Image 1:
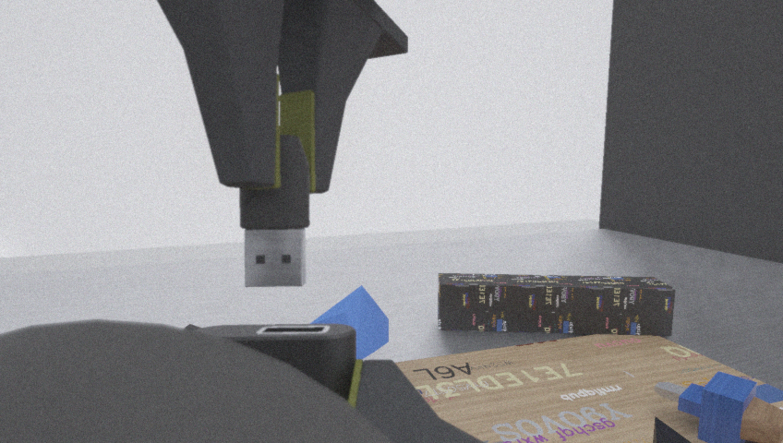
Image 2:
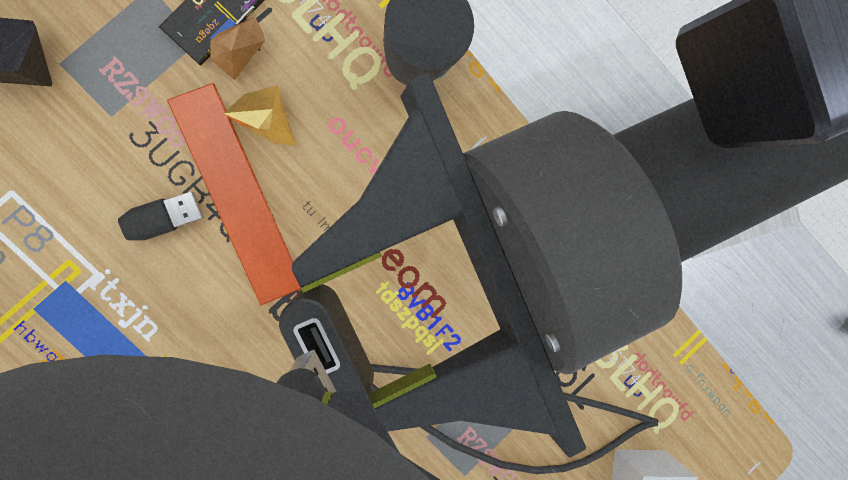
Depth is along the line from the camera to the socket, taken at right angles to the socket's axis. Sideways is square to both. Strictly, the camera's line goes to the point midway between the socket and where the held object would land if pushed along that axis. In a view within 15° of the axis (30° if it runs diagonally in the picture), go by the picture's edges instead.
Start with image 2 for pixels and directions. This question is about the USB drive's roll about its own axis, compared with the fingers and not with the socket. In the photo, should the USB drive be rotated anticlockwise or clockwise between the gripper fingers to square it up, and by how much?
It should be rotated 23° clockwise between the fingers.

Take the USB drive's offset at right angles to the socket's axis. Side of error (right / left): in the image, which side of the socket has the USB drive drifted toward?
Right

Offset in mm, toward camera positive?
-1.9 mm

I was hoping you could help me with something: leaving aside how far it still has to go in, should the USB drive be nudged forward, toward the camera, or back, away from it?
forward
